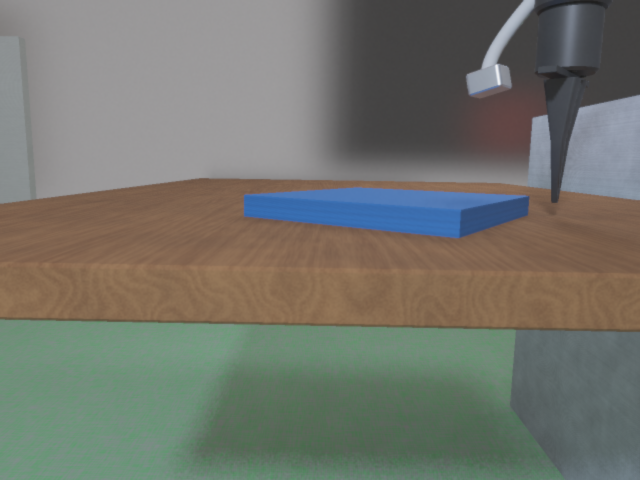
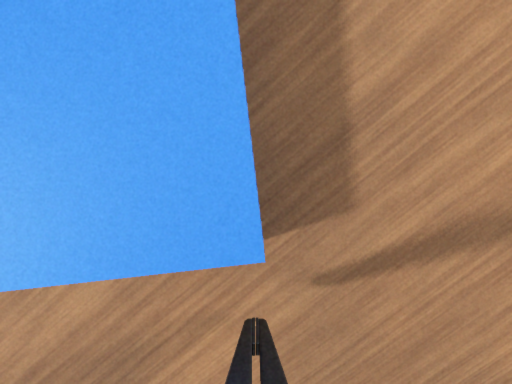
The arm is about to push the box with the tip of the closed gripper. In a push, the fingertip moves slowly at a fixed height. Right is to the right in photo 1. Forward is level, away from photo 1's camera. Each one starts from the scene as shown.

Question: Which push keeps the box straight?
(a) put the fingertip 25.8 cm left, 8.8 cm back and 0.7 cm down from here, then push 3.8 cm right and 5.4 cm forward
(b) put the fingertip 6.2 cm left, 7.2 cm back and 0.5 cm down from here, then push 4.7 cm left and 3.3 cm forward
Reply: (b)

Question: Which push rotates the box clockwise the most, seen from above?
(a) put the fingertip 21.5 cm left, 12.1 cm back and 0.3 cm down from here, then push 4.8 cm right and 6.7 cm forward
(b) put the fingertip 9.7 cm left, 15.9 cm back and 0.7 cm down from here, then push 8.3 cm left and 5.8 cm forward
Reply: (b)

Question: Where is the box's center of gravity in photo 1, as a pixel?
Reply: (393, 205)

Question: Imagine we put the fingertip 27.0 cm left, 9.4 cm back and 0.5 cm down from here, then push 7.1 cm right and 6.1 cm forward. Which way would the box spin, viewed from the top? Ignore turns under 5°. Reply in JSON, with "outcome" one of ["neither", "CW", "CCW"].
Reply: {"outcome": "neither"}

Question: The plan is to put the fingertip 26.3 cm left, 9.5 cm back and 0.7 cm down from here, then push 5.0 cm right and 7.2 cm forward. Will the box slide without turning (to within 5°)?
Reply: No

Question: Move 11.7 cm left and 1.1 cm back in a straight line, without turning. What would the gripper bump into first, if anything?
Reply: The box

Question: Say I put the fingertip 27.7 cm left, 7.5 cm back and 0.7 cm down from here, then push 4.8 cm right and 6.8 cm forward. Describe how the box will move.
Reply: It slides, and turns clockwise by about 15° (seen from above).

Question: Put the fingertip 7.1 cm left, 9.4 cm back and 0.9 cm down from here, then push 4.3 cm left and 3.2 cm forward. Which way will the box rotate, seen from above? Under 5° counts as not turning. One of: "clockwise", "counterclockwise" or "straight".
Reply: straight

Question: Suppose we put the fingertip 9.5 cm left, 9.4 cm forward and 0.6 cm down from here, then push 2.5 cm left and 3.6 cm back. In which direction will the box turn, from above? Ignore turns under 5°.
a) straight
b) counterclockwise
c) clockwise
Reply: a

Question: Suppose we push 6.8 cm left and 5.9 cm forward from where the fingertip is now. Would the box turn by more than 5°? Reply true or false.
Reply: true
